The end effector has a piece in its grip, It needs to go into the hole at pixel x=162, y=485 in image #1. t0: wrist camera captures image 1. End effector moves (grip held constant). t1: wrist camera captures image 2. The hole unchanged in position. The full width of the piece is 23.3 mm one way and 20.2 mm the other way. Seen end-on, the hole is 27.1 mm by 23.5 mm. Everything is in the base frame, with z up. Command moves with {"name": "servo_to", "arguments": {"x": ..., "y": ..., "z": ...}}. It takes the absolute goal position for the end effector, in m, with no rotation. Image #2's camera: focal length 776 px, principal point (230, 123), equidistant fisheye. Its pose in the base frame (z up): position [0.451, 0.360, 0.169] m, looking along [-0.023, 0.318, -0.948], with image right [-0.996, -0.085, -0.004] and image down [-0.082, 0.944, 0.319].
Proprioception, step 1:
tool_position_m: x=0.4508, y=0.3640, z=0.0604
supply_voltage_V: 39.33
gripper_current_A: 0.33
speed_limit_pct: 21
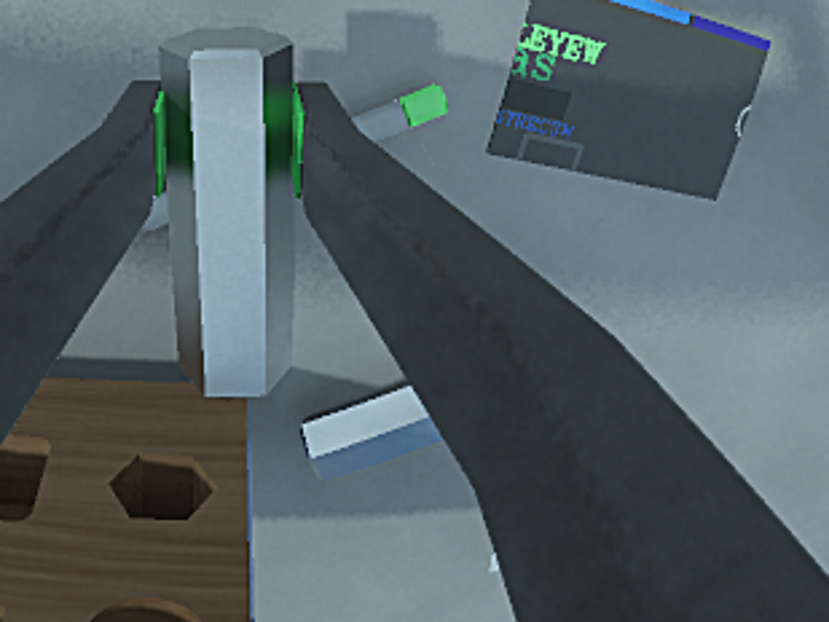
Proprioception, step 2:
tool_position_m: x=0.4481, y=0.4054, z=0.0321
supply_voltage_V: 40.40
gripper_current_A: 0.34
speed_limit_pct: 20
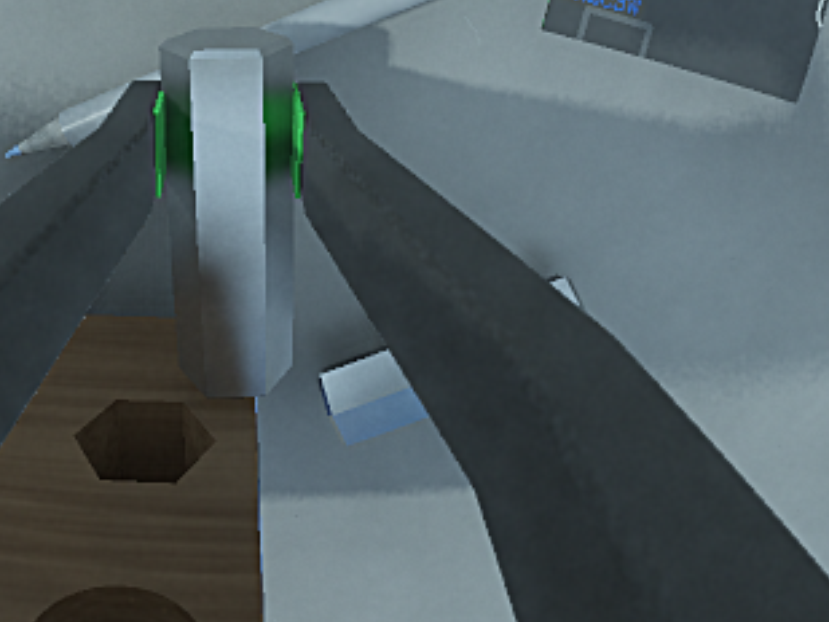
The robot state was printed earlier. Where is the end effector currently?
x=0.4481, y=0.4054, z=0.0321
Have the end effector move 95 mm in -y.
{"name": "servo_to", "arguments": {"x": 0.4481, "y": 0.3104, "z": 0.0321}}
